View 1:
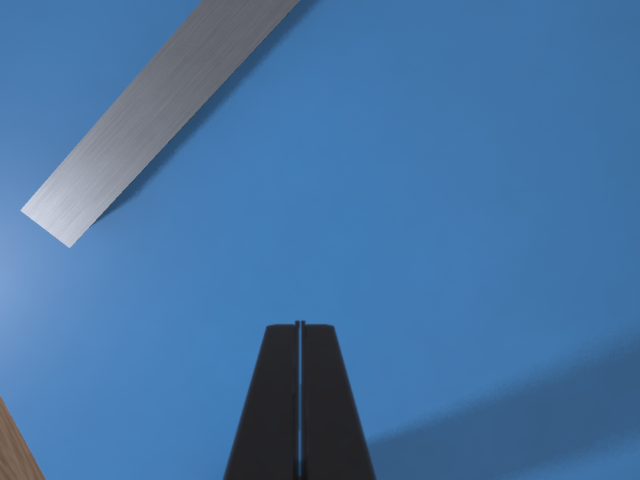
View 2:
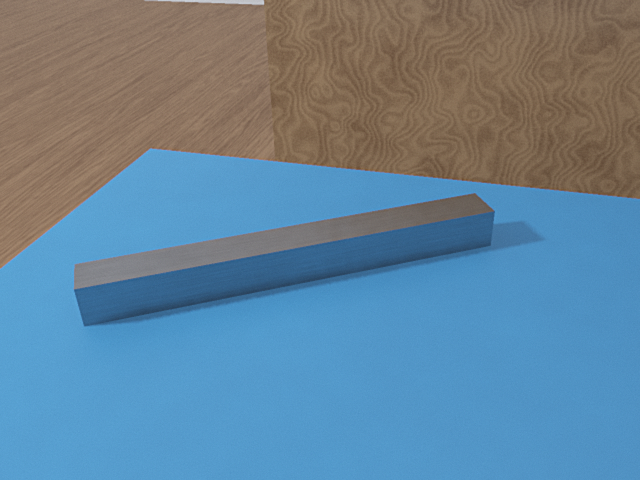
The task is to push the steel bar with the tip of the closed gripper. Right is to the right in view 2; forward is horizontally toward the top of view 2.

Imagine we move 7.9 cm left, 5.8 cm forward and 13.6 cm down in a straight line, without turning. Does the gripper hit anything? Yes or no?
No
